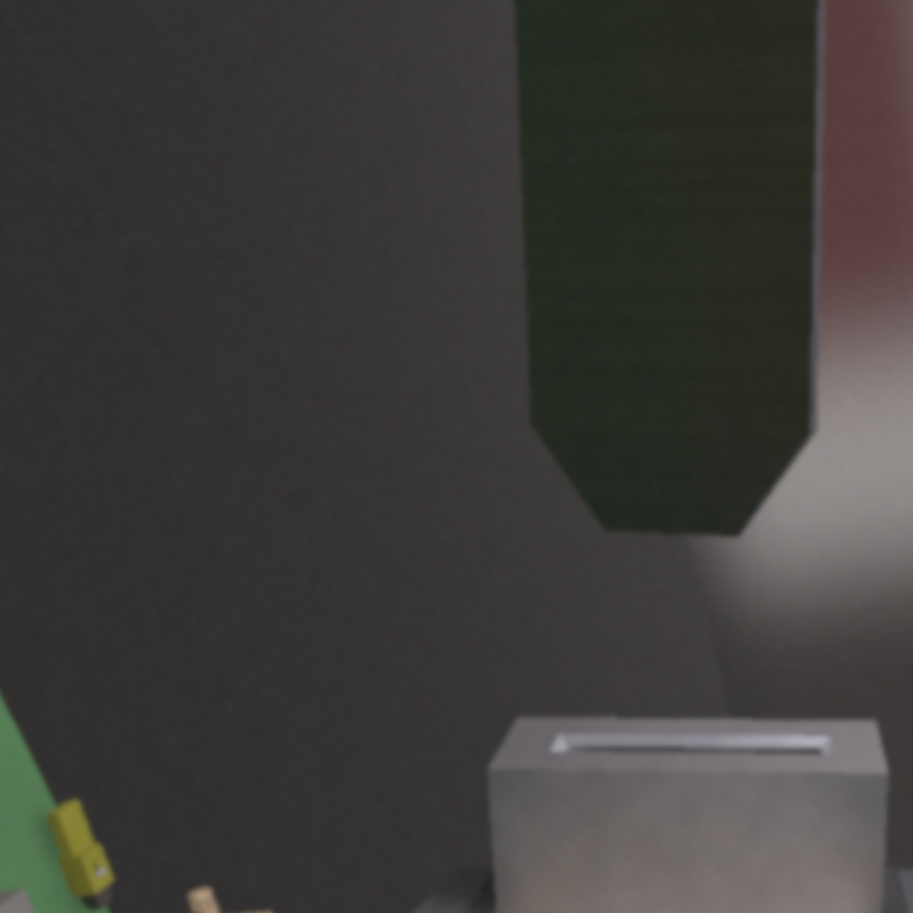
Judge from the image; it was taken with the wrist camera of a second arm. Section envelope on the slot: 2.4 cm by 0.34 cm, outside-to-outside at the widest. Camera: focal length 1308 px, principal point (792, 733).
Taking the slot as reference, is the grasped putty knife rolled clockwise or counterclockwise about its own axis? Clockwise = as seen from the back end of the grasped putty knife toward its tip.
clockwise
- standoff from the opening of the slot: 22.1 mm
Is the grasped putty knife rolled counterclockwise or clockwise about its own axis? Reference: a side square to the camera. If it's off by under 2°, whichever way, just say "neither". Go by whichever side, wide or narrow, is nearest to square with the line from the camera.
clockwise
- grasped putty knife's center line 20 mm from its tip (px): (669, 260)
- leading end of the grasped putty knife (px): (672, 533)
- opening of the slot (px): (693, 743)
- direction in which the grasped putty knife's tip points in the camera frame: [-0.01, 0.96, 0.27]
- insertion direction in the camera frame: [-0.02, 0.95, 0.32]
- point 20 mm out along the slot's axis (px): (691, 529)
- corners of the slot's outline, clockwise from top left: (566, 736), (821, 739), (822, 751), (561, 748)
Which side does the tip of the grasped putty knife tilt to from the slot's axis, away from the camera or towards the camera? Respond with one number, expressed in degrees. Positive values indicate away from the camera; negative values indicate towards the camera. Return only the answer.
-3
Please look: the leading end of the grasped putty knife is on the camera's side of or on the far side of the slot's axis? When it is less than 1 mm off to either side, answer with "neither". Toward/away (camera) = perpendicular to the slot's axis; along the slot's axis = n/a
camera's side
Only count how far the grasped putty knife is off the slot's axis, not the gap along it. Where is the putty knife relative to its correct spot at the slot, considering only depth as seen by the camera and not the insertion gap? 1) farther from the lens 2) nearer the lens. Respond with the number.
2
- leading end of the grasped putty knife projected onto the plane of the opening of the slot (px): (675, 797)
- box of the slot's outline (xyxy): [561, 736, 822, 751]
